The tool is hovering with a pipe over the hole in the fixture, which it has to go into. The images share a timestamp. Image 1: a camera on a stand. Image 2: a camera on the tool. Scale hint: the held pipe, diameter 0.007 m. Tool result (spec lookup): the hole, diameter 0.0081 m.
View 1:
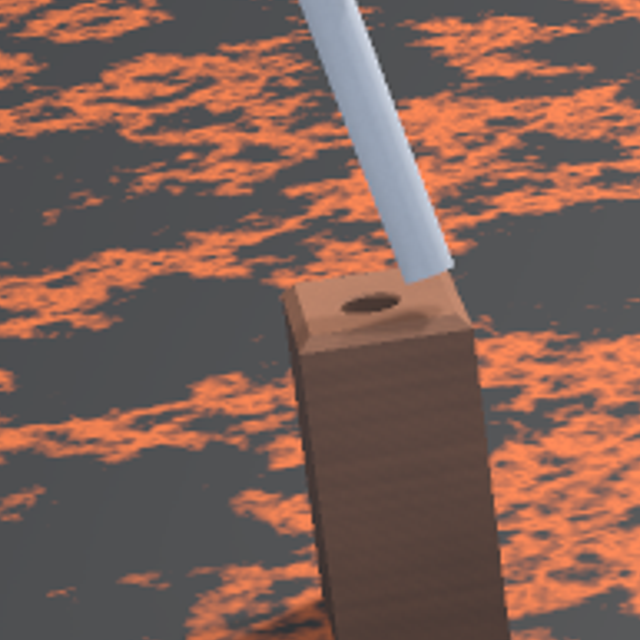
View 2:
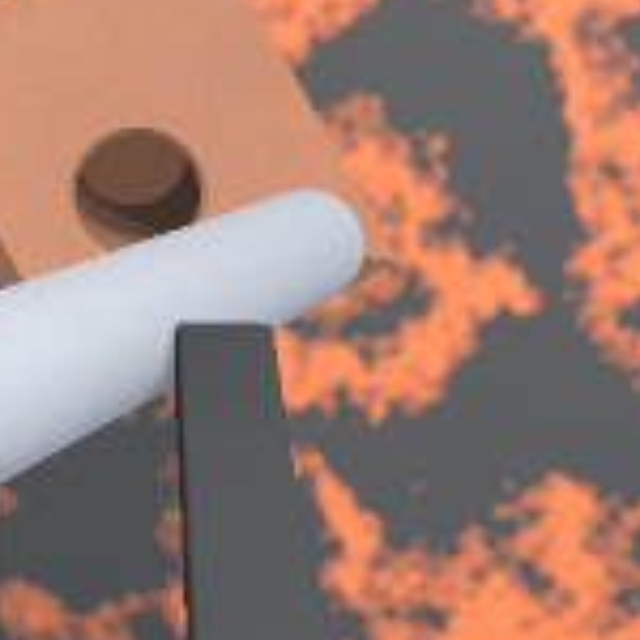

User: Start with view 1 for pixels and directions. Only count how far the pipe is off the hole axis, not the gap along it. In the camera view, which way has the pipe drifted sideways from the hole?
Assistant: To the right

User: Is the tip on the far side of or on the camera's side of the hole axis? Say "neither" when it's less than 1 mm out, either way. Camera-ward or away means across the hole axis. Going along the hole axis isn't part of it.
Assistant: Camera's side

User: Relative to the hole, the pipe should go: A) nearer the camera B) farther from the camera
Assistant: B

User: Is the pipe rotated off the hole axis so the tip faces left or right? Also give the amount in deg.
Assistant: 13 degrees right

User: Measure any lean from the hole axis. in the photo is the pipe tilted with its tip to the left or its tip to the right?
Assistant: right

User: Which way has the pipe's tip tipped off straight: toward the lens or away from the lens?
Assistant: Toward the lens, by 12°.

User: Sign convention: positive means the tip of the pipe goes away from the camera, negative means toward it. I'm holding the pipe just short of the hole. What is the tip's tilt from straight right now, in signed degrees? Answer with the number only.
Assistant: -12
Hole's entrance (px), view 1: (368, 302)
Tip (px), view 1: (429, 274)
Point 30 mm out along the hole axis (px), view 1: (341, 89)
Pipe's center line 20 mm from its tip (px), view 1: (377, 134)
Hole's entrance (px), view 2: (137, 196)
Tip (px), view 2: (308, 245)
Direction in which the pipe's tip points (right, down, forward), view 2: [0.29, 0.00, 0.96]
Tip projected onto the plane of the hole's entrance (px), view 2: (301, 231)
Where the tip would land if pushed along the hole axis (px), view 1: (433, 309)

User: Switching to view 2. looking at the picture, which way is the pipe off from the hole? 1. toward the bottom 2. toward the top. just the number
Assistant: 1
